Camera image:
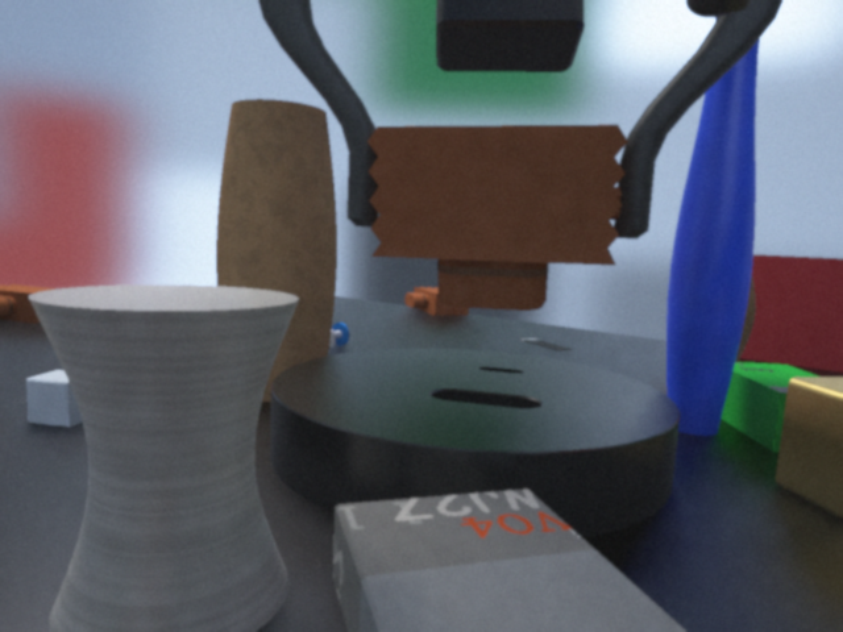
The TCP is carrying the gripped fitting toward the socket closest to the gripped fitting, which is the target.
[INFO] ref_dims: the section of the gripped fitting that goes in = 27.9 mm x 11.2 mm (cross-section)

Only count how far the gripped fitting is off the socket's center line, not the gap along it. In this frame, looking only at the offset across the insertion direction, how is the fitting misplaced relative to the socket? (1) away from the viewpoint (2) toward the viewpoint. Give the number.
2

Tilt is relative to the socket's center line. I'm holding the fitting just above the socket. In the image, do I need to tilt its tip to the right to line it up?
No

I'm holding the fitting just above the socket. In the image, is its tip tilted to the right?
Yes

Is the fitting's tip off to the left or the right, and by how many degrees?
The right, 2°

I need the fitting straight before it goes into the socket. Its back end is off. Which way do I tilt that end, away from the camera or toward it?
Away from the camera.

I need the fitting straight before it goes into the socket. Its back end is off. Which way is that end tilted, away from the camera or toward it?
Toward the camera.

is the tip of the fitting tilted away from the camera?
yes
